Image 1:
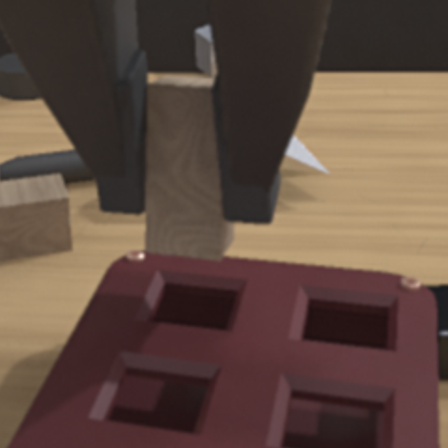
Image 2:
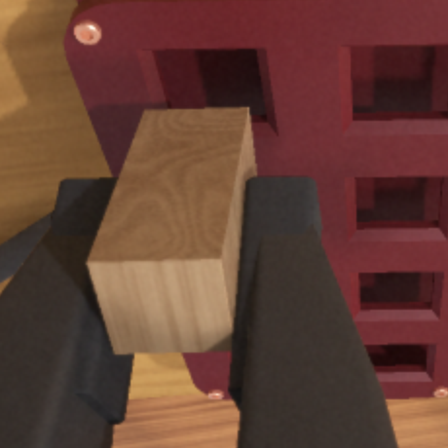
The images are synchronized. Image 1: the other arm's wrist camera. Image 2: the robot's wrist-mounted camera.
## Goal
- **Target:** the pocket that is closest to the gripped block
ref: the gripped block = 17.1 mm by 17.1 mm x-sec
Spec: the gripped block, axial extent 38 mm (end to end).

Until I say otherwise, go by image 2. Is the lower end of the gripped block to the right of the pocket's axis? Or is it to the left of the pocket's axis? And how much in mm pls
right, 0.3 mm
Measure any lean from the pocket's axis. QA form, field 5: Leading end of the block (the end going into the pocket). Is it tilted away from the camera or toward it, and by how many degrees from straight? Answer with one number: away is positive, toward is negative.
14°
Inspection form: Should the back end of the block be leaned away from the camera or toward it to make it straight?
The back end should be leaned 14° away from the camera.
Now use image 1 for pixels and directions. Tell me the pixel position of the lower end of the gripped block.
(190, 247)
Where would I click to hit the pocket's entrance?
(192, 298)
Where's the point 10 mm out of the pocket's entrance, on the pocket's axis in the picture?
(190, 259)
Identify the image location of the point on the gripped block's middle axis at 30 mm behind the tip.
(192, 115)
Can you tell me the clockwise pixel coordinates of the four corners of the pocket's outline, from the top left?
(163, 274), (238, 282), (224, 325), (145, 315)
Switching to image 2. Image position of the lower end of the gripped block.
(203, 151)
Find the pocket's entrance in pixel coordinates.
(211, 95)
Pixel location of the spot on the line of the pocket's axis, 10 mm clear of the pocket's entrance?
(204, 136)
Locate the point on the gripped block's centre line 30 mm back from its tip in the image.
(174, 270)
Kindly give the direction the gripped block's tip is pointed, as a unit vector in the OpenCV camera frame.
[-0.01, -0.60, 0.80]
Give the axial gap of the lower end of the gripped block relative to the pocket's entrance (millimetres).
13.2 mm
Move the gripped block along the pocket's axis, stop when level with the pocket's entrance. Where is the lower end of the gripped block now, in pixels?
(212, 97)
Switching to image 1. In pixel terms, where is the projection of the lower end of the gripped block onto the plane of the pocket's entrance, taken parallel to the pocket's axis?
(193, 299)
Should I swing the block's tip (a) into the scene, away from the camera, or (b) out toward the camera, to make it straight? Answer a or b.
a
